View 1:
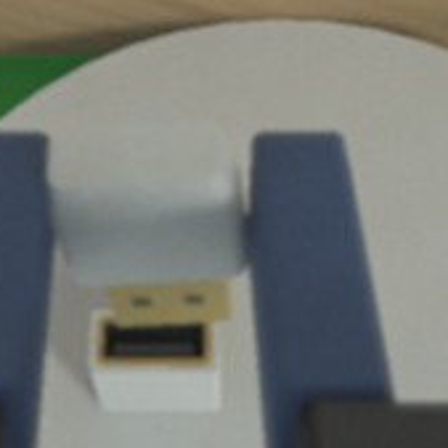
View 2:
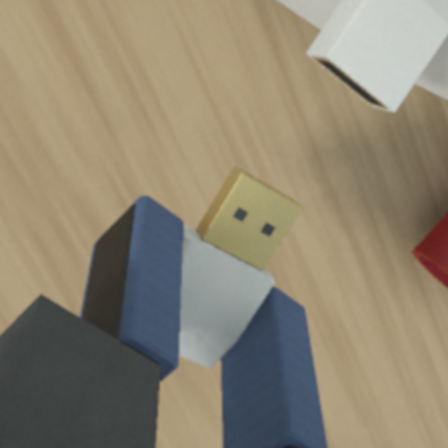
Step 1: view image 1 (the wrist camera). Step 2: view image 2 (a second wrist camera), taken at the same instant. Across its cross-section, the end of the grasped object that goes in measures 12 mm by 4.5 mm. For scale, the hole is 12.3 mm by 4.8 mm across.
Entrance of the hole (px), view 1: [153, 340]
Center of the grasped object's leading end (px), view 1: [174, 304]
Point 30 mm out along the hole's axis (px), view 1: [137, 236]
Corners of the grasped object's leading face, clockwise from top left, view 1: [117, 288], [230, 282], [231, 321], [117, 327]
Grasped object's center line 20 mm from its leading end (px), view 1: [149, 211]
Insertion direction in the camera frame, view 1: [0.06, 0.47, 0.88]
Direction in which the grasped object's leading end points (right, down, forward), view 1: [0.13, 0.52, 0.84]
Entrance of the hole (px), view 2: [350, 82]
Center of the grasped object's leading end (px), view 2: [269, 186]
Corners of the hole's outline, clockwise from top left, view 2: [316, 59], [329, 61], [384, 106], [369, 102]
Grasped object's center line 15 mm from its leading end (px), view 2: [219, 267]
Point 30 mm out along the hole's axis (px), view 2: [244, 240]
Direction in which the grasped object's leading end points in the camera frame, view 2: [0.51, -0.84, -0.19]
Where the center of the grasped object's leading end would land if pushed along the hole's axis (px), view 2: [345, 72]
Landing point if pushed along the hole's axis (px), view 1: [181, 369]
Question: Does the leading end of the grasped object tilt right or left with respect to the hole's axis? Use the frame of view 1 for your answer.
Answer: Right
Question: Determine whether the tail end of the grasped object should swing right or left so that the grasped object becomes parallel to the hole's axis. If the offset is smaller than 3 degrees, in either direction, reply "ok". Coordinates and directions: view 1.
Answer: Right
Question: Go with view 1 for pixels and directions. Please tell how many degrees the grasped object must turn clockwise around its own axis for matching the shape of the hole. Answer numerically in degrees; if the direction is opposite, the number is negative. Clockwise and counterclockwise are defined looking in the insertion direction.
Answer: 1
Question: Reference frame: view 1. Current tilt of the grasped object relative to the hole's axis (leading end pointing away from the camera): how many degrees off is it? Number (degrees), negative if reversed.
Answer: -4
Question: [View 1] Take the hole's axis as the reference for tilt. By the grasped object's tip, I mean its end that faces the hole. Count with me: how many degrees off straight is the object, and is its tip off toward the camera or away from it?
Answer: 4 degrees, toward the camera.
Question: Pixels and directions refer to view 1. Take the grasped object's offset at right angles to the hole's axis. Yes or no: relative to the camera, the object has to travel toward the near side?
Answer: No
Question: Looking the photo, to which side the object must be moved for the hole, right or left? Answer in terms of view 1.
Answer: Left
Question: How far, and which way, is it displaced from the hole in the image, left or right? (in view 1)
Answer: 2.8 mm right
